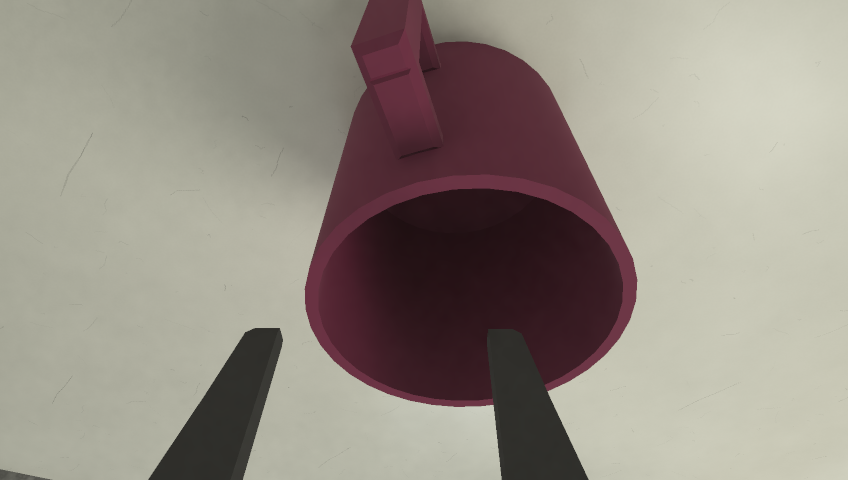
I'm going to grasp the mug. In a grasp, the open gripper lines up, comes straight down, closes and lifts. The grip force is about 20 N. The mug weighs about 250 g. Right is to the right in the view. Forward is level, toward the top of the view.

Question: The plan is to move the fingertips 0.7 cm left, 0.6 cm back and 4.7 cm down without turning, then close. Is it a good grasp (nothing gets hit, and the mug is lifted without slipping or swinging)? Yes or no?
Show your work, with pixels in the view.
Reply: Open fingertips: (300, 226) and (449, 227)
Their height above the table: 6.5 cm
Way in: clear.
The fingers overlap it by 2.6 cm from their tips.
Width at the pads: 0.4 cm
Once gripped, the pads press on it about 5° from head-on.
Weight: about 250 g
Center of mass: (455, 189), 4.0 cm horizontally from the middle of where it's gripped
The pads can hold that.
Answer: Yes

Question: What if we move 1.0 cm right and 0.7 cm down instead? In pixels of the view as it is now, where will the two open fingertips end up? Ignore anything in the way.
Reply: (330, 310) and (527, 311)

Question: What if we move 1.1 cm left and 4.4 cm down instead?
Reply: (280, 216) and (437, 216)

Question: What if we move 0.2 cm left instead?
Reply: (273, 333) and (479, 335)

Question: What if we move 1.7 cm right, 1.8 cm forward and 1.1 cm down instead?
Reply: (358, 241) and (570, 241)

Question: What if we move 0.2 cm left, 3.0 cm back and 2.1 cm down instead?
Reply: (309, 346) and (464, 347)
